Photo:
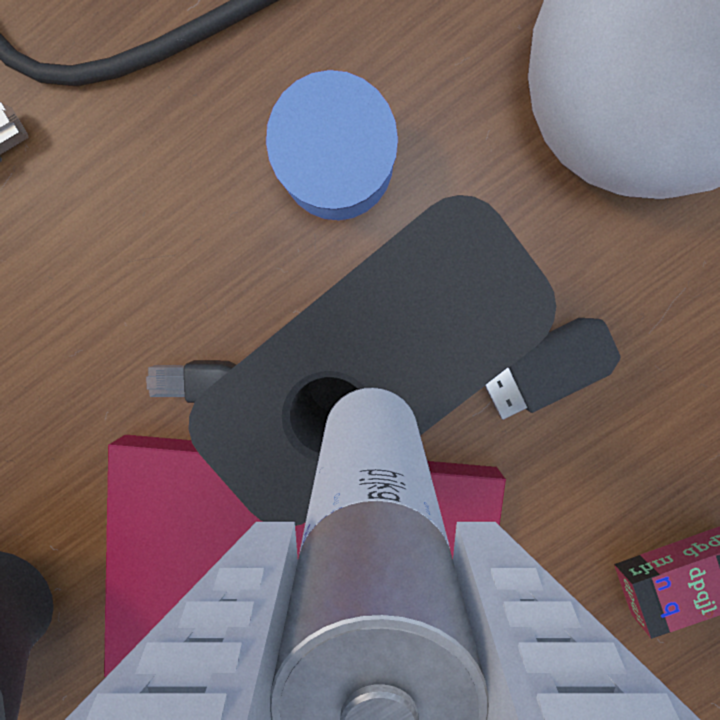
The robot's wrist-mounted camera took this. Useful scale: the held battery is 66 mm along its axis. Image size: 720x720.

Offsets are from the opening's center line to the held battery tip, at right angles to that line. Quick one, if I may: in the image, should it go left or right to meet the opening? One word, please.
left
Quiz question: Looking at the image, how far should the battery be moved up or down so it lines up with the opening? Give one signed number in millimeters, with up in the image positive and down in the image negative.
-1.9 mm
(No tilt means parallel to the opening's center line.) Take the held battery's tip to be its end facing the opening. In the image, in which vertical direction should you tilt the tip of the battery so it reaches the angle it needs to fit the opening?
Down
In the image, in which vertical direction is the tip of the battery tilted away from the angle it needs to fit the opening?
Up
